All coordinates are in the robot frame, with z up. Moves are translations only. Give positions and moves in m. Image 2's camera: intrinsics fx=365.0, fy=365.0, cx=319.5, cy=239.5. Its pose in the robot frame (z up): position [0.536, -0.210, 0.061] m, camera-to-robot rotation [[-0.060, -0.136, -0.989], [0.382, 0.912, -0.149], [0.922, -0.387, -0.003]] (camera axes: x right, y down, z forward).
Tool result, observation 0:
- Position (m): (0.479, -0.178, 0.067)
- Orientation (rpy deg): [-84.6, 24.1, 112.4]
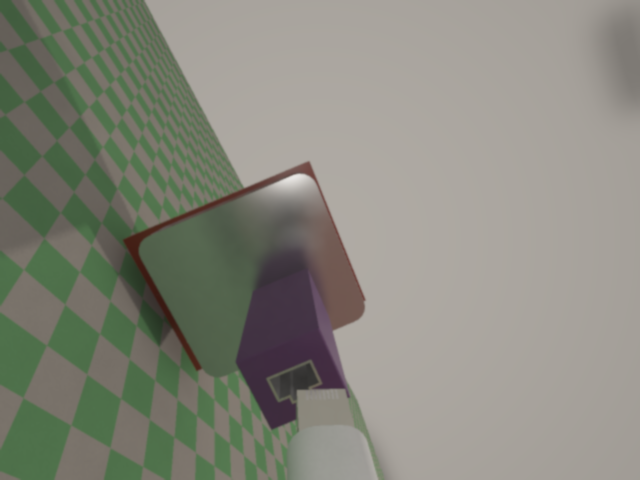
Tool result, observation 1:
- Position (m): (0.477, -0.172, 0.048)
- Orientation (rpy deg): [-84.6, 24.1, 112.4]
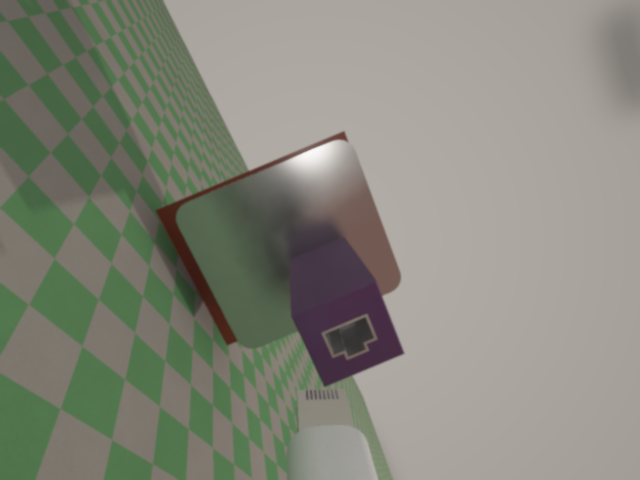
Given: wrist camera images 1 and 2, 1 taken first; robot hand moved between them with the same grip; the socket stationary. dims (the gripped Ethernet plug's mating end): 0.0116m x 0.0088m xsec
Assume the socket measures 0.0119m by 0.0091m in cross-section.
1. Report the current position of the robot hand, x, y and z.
(0.477, -0.172, 0.048)

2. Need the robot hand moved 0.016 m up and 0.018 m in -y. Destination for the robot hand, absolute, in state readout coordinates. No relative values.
(0.477, -0.190, 0.064)

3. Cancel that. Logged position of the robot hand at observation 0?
(0.479, -0.178, 0.067)
